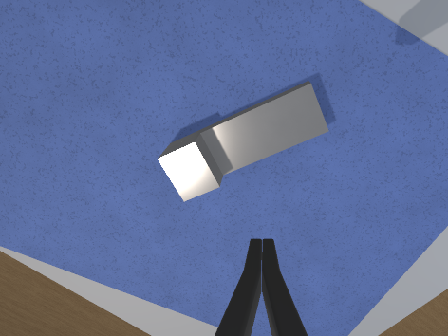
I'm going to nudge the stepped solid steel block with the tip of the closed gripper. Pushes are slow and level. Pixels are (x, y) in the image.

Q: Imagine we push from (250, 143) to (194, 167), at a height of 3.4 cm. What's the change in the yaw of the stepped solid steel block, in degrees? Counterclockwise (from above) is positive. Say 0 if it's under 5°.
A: 0
